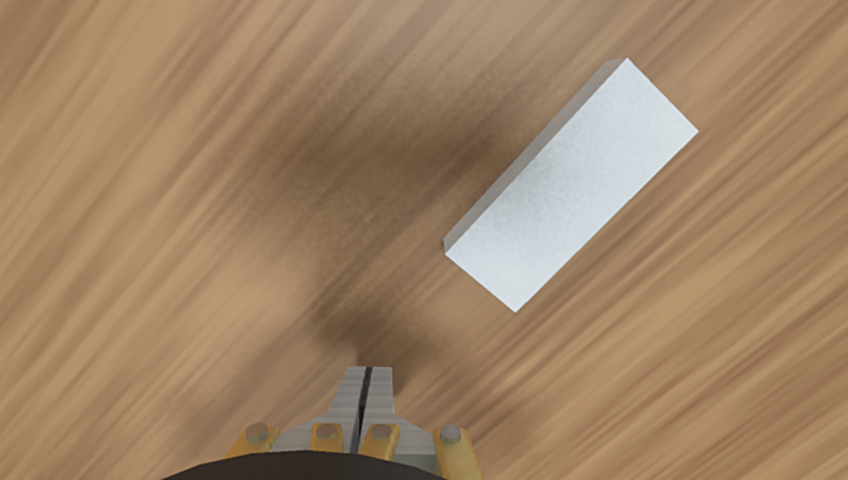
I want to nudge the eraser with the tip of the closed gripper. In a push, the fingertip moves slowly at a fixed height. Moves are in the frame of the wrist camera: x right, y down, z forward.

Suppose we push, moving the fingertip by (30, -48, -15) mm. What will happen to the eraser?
It slides, and turns clockwise by about 15° (seen from above).

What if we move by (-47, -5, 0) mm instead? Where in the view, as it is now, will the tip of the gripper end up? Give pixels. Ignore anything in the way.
(204, 377)
